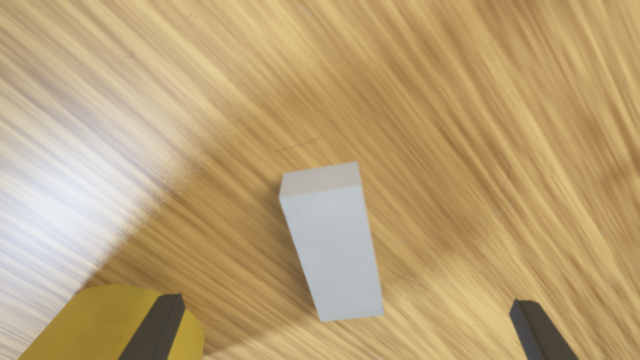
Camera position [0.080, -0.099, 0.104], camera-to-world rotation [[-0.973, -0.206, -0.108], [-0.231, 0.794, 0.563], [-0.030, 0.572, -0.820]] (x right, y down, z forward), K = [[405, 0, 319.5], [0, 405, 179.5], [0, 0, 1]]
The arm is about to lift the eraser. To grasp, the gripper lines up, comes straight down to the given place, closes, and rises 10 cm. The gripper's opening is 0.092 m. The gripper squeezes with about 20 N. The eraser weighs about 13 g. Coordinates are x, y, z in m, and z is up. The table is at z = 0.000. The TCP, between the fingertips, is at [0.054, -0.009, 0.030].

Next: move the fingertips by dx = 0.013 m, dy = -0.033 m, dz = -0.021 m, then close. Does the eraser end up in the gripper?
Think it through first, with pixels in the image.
Open fingertips: [162, 158] and [498, 160]
Their height above the table: 0.010 m
Way in: clear.
Between the pads: nothing. They close 0.003 m to the side of it.
Answer: No.

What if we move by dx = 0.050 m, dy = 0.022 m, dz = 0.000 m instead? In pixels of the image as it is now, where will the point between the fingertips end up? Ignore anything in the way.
[163, 320]

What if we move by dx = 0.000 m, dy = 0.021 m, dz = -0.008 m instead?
[327, 324]
